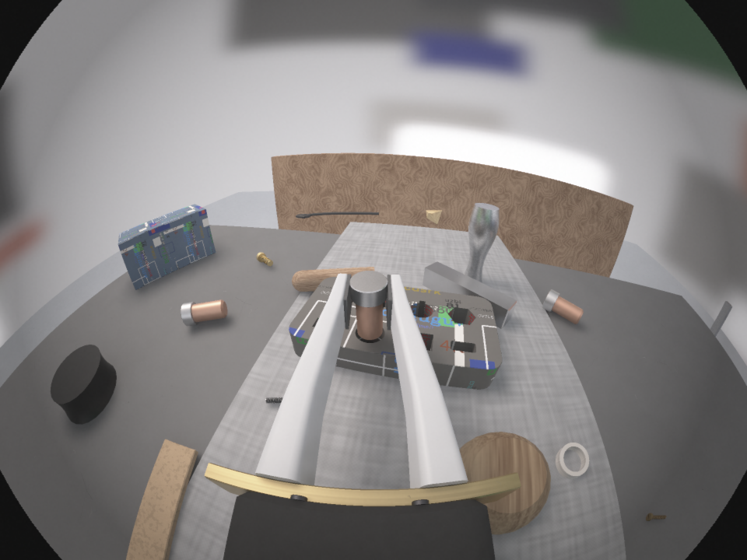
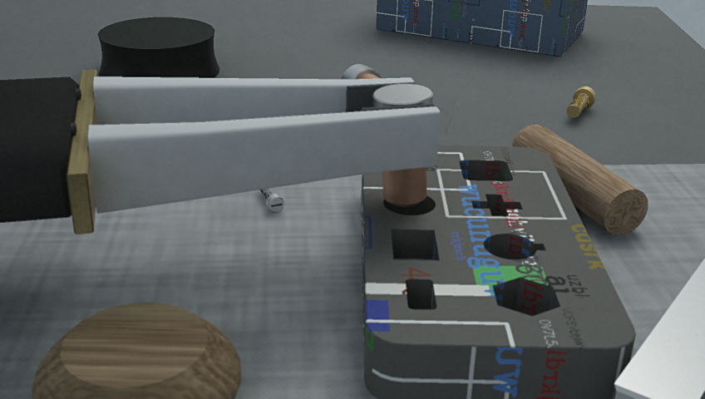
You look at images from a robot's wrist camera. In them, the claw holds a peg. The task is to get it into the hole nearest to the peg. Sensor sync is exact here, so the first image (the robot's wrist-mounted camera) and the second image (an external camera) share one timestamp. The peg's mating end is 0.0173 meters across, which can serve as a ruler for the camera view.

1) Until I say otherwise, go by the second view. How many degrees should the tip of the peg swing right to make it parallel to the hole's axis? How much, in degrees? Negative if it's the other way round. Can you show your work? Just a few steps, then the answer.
Tip at [404, 199]
30 mm back along its center line: [403, 128]
If it were straight, that would be at [408, 128]
The difference has a component of 5.3 px left
At about 2.63 px/mm, that's 5.3 / 2.63 = 2.0 mm
Its top leans asin(2.0 / 30) = 4° that way, so its tip points right
=> -4
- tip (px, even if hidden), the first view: [370, 332]
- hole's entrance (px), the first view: [370, 332]
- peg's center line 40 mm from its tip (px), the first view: [368, 286]
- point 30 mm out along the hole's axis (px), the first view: [370, 298]
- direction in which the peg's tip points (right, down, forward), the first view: [0.01, 0.82, 0.58]
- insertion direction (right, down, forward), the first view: [-0.01, 0.85, 0.52]
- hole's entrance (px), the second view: [409, 203]
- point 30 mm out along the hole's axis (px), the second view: [413, 133]
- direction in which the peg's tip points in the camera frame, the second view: [0.04, 0.90, 0.44]
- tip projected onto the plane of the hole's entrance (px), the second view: [404, 203]
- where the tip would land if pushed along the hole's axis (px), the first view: [370, 334]
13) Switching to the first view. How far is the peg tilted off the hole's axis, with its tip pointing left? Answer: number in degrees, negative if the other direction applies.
-1
